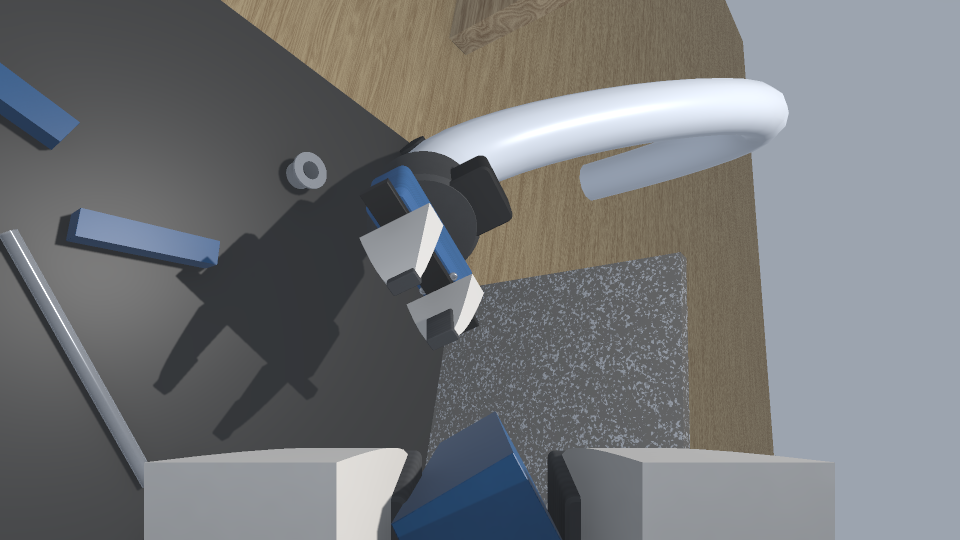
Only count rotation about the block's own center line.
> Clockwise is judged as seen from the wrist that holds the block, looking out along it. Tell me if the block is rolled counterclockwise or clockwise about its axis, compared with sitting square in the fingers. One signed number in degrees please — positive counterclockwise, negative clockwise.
29

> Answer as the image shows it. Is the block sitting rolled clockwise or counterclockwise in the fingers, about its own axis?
counterclockwise

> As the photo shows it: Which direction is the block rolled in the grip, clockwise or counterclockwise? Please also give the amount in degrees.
counterclockwise, 29°

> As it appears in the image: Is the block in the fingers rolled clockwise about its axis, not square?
no
